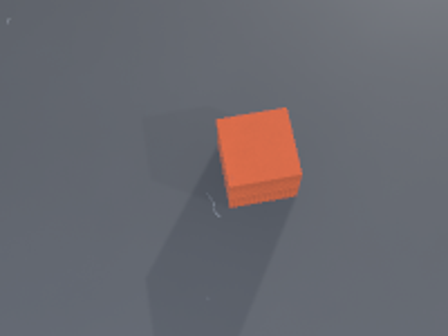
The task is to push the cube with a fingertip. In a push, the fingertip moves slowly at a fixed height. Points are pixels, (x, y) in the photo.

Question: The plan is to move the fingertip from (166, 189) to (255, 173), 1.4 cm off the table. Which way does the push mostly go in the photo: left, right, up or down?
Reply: right

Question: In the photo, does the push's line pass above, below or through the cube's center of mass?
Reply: Below it

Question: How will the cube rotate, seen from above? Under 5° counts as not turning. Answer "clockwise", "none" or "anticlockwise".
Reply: anticlockwise
